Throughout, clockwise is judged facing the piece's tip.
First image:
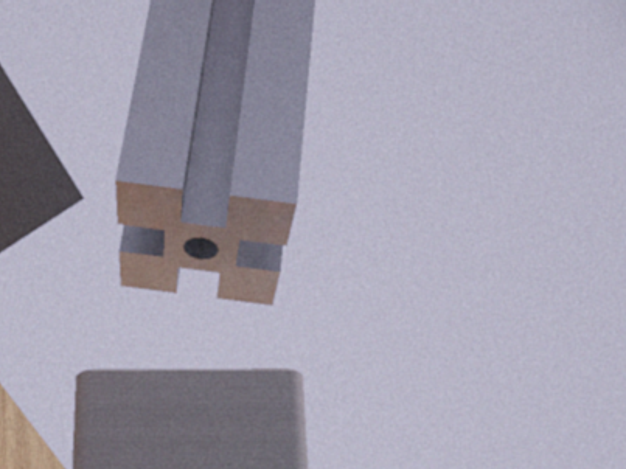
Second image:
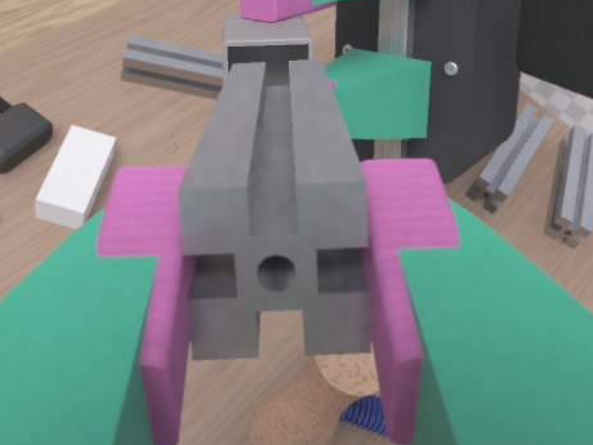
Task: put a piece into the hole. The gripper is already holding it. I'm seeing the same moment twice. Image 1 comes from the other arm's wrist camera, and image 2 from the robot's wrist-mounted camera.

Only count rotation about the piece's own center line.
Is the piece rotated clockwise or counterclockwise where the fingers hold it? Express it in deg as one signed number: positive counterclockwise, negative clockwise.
-1.6

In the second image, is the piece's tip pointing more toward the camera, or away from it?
Away

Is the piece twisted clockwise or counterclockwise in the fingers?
Clockwise
